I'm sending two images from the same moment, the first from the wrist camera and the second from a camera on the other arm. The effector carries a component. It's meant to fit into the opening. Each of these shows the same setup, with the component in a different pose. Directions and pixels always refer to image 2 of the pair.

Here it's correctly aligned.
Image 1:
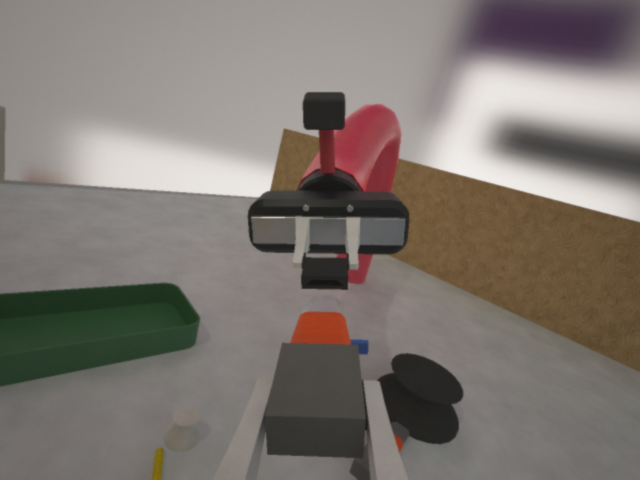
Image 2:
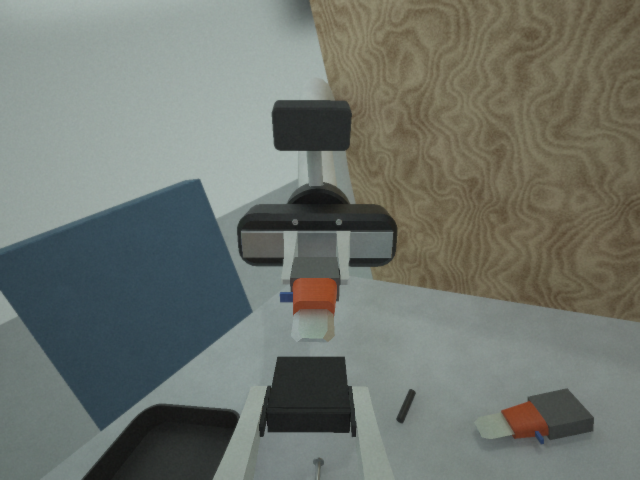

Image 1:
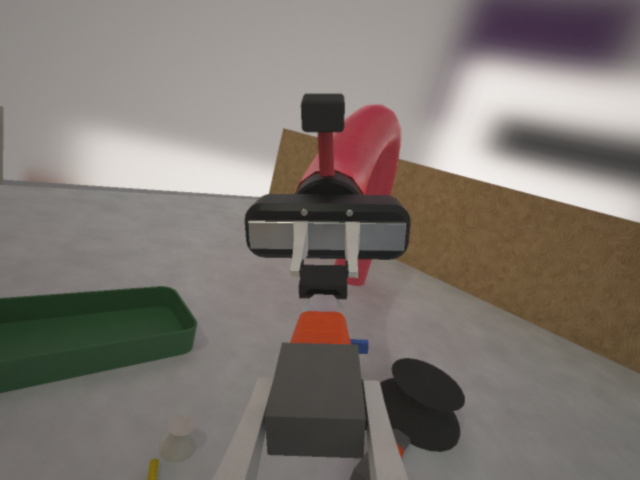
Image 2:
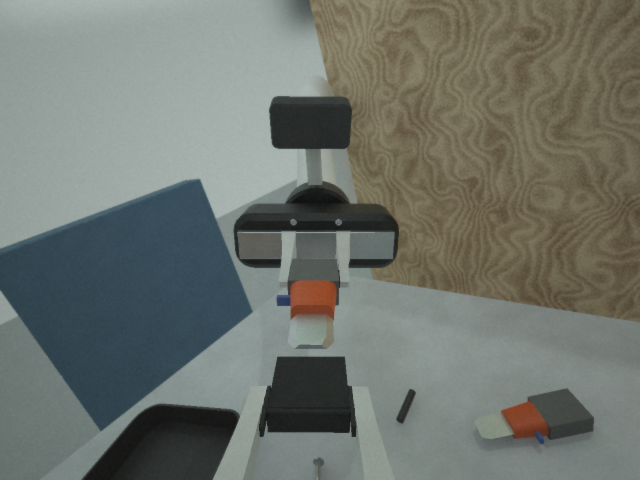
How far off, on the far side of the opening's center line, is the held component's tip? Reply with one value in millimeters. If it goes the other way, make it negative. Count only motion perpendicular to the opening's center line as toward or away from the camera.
-2

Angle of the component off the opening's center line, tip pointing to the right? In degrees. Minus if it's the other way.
0

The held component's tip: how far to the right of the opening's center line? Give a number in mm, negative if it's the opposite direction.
-1

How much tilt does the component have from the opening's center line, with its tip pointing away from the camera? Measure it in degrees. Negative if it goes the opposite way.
0

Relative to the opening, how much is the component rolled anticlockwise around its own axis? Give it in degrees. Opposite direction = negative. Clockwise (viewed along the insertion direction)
0
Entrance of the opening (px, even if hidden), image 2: x=311, y=365
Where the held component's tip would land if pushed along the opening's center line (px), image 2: x=309, y=360

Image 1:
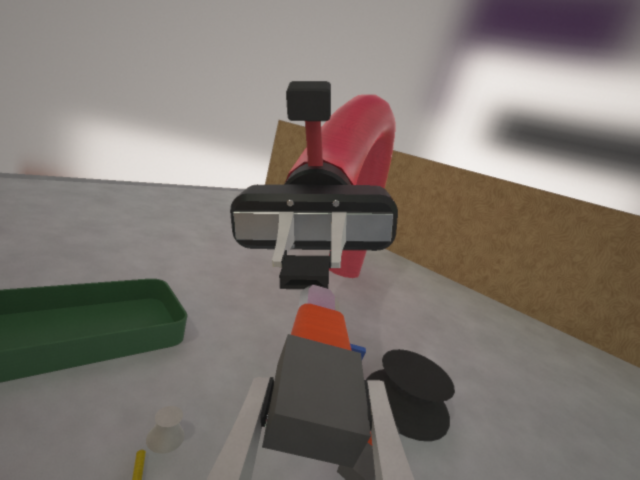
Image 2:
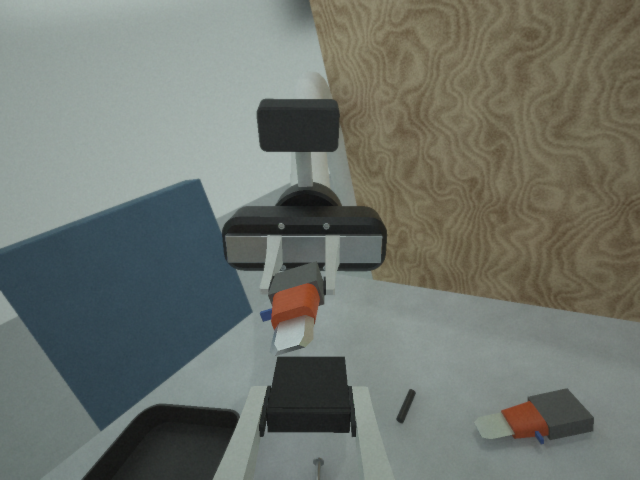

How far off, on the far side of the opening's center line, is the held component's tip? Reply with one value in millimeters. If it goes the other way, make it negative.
0

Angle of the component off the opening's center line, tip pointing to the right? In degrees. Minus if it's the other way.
0

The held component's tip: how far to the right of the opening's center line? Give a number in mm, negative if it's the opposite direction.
-9

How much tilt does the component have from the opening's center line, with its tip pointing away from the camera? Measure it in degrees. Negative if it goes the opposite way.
-3

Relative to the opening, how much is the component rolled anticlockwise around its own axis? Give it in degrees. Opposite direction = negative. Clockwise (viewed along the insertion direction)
-18
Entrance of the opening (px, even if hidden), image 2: x=311, y=365
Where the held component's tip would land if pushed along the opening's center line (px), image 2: x=287, y=363

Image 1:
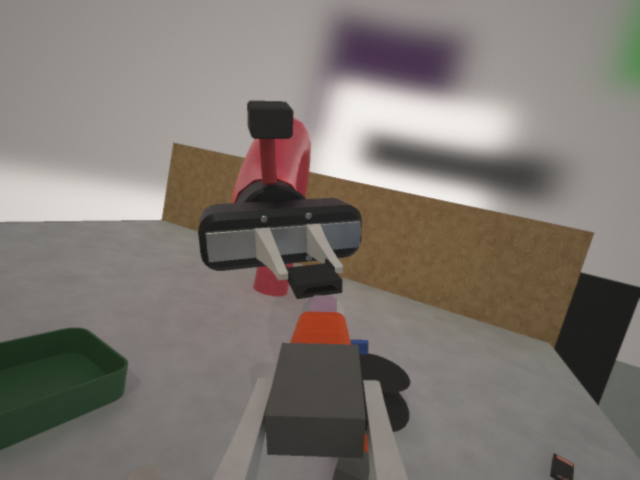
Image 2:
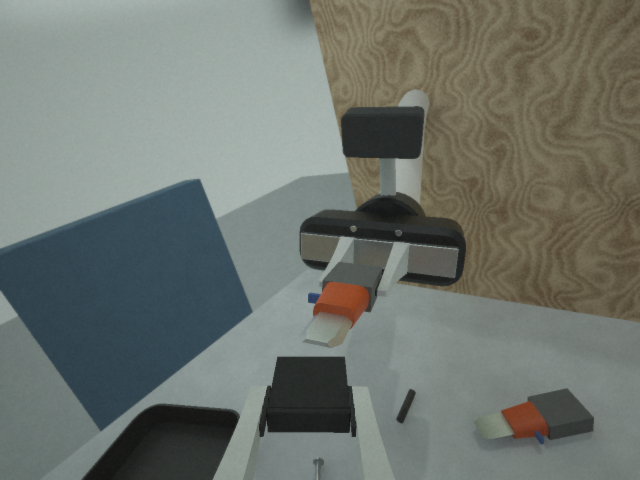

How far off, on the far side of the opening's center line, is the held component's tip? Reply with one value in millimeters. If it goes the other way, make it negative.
-1

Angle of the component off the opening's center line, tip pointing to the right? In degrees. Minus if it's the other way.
-19

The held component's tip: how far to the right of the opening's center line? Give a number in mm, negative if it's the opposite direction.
2

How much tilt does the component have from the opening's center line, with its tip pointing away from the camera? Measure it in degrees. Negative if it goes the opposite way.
-2

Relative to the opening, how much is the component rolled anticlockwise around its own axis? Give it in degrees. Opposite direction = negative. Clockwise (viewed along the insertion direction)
0
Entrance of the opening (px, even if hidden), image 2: x=311, y=365
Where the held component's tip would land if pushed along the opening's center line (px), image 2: x=315, y=362

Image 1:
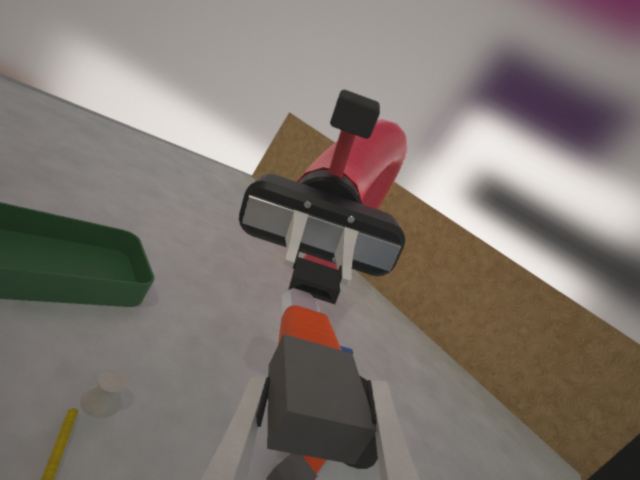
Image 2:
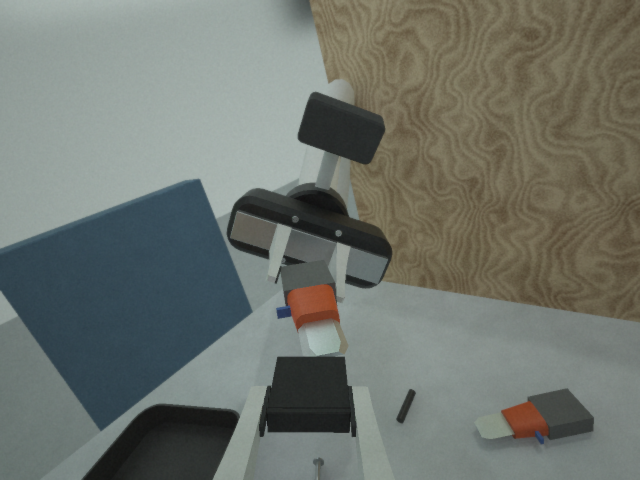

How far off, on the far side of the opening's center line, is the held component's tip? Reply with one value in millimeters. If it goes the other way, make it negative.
0

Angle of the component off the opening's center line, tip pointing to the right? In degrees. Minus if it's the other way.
10

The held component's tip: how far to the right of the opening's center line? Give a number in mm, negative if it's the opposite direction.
7

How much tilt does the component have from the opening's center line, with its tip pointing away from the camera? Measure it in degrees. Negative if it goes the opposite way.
0

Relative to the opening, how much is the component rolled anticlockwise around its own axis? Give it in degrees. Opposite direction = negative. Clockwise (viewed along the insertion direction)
-6
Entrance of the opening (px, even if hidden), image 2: x=311, y=365
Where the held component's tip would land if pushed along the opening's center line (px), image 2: x=328, y=365

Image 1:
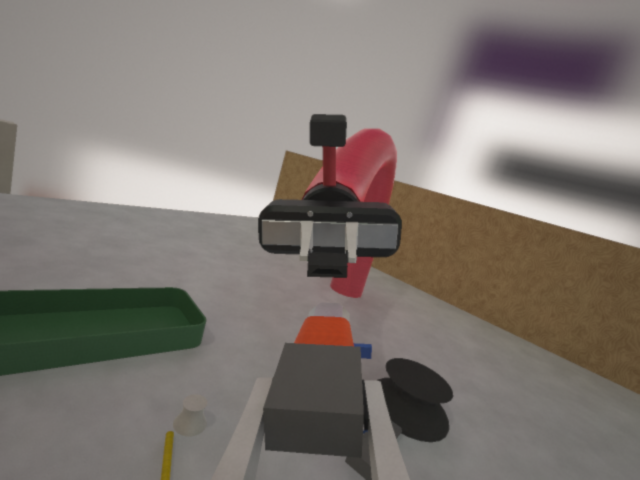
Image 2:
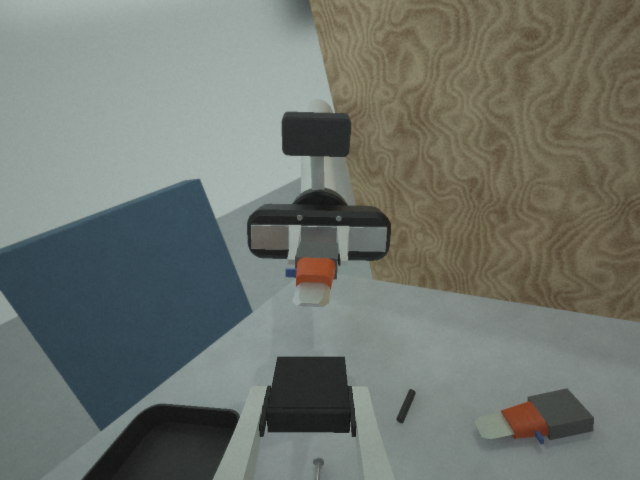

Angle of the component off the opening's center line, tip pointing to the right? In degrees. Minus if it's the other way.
-3

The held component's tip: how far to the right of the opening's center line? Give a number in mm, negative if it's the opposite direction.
-2

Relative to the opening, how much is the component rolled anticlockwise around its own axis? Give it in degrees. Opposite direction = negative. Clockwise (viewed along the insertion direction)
1
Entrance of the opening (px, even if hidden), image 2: x=311, y=365
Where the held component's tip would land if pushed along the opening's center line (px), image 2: x=305, y=365
